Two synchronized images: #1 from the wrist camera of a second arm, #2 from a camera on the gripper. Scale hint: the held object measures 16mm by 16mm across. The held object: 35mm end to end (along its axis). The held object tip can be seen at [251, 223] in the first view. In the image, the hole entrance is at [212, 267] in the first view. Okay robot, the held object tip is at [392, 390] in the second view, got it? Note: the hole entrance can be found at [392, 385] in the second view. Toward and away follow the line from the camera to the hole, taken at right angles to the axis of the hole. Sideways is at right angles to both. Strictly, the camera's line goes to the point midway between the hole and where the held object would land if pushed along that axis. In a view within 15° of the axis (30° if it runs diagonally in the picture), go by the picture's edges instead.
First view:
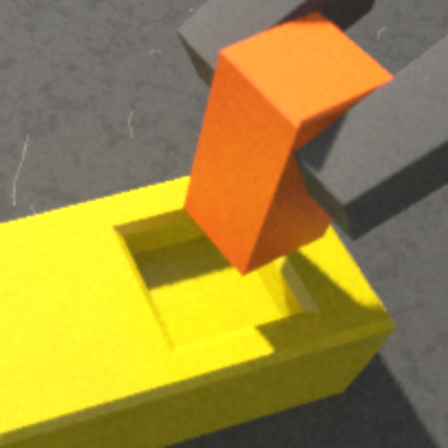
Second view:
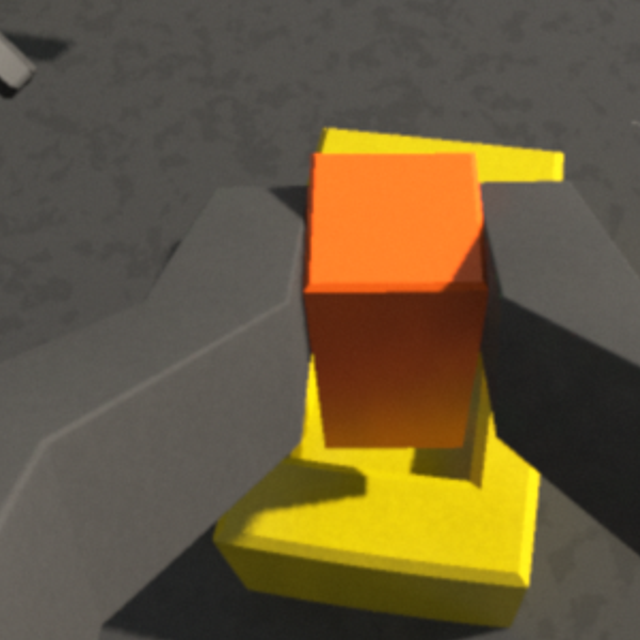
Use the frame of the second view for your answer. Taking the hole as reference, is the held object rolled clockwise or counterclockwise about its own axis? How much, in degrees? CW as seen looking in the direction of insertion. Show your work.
Across its tip, its midline runs from [330, 391] to [453, 389]
Matched to the hole, that would run from [332, 381] to [453, 399]
So it's rolled about 10° counterclockwise
=> Counterclockwise, 10°

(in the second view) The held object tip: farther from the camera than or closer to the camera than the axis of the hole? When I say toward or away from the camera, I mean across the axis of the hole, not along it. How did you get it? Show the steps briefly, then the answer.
The second view: tip at [392, 390], hole at [392, 385]
The first view: tip at [251, 223], hole at [212, 267]
Let g be the gap along the axis, d the offset away from the second view's camera, and s the offset to the right in the second view
s ≈ -0.1 mm
In the second view it looks -0.7 mm out along the axis: 0.45 g + 0.9 d = -0.7
In the first view it looks 9.1 mm out along the axis: 0.58 g - 0.67 d + 0.46 s = 9.1
Solving: g = 9.4 mm, d = -5.5 mm
=> Closer

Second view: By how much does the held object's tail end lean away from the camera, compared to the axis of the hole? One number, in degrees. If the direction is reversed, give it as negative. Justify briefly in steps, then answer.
If it were straight, the held object would be seen about 26° from end-on
It's seen about 27° from end-on
Its tail end leans 27 - 26 = 1° farther from the camera, so its tip points closer to the camera
=> +1
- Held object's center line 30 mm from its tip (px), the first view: [299, 88]
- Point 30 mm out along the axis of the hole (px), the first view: [258, 153]
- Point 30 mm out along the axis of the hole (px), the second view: [384, 258]
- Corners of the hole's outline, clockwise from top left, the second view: [324, 300], [489, 320], [469, 477], [288, 452]
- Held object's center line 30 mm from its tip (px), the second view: [394, 244]
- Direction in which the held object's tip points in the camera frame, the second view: [-0.03, 0.64, 0.77]
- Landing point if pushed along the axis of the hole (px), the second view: [394, 422]
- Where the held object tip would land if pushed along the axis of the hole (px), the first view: [237, 255]

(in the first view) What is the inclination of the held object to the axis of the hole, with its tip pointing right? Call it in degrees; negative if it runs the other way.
+3

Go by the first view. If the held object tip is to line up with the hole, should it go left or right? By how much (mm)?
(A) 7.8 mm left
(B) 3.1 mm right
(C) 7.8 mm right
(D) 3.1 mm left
D

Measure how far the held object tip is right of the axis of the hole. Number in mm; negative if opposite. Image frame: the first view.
+3.1
